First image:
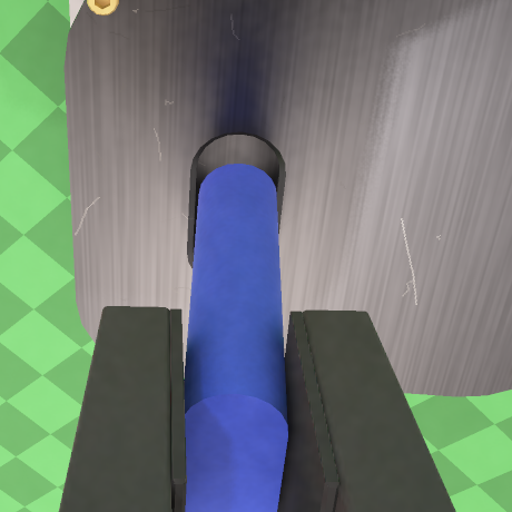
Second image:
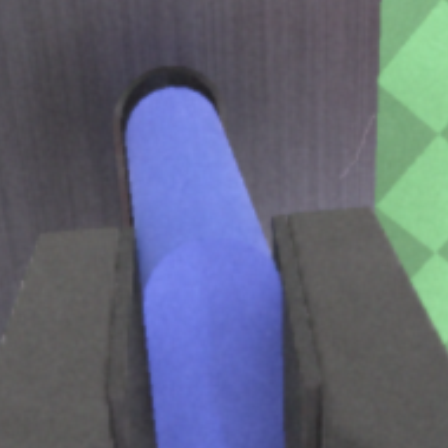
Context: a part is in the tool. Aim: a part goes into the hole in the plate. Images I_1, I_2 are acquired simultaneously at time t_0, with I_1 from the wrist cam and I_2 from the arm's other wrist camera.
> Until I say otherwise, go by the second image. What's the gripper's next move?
It's lined up and straight, so push it straight in.
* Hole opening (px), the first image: (234, 214)
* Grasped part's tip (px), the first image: (234, 238)
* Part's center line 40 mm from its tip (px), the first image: (229, 459)
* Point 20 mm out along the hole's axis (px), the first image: (232, 303)
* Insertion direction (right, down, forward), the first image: [0.09, -0.59, 0.80]
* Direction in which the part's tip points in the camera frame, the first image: [0.09, -0.59, 0.81]
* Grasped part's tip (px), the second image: (177, 195)
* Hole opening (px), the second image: (174, 183)
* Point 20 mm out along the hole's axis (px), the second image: (188, 246)
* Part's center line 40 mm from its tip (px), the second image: (214, 365)
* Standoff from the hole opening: 5.5 mm
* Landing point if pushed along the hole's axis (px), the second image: (174, 180)
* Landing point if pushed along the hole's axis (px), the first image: (234, 216)
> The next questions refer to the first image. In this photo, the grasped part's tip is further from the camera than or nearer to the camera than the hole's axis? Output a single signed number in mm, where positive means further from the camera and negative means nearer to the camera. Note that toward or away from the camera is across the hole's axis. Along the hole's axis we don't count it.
0.3
